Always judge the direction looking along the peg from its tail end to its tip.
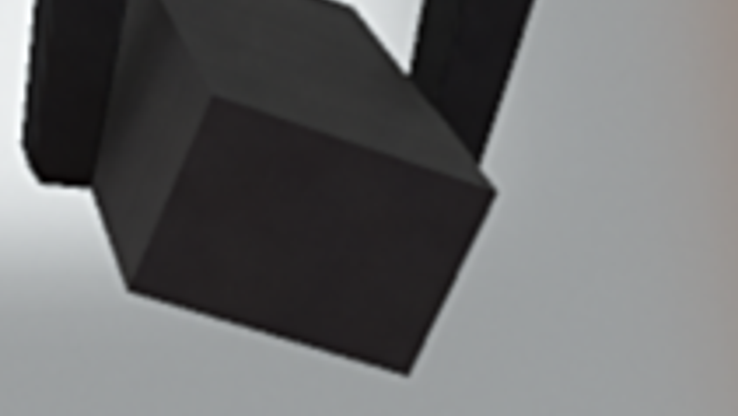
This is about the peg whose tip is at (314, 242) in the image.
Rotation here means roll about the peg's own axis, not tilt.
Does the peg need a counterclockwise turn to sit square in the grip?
No
